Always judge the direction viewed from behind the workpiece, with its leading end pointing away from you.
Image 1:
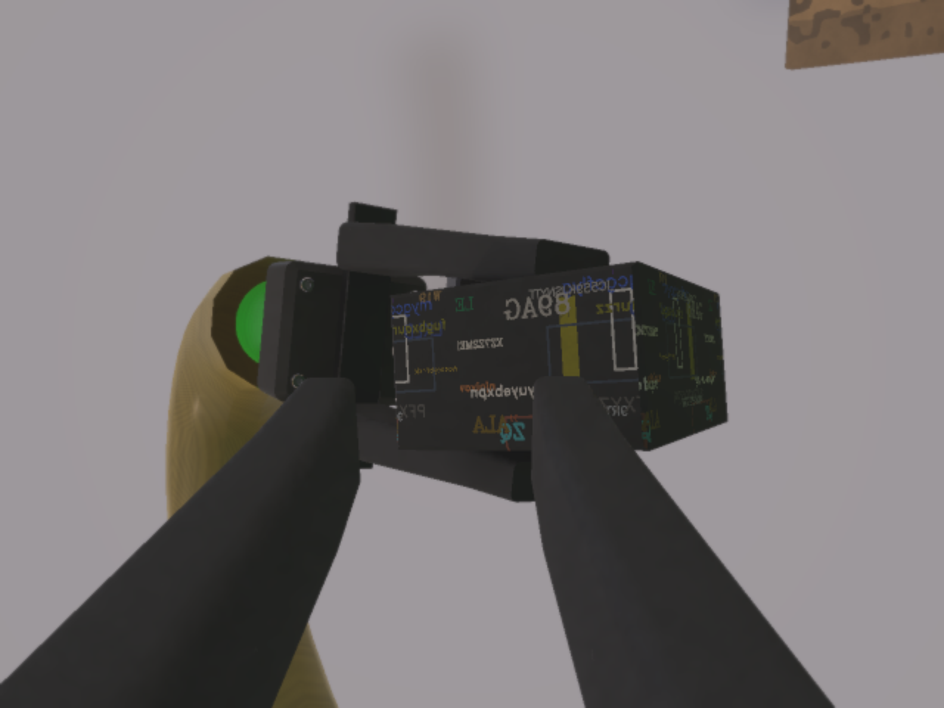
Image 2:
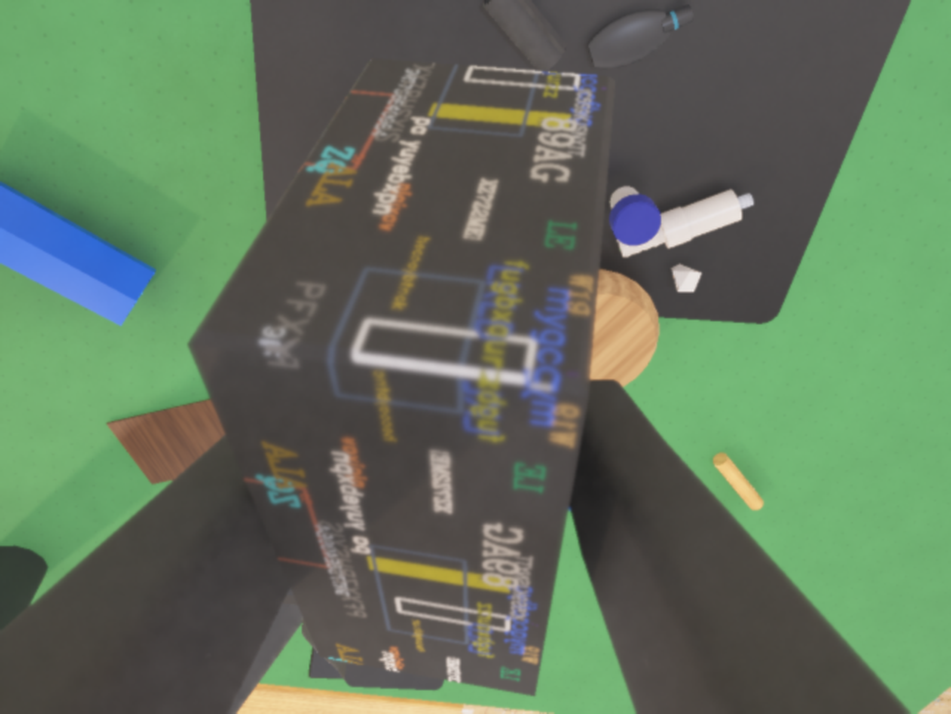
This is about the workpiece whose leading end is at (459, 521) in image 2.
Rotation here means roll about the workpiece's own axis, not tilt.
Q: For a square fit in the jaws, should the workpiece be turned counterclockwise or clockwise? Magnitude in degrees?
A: 10° counterclockwise
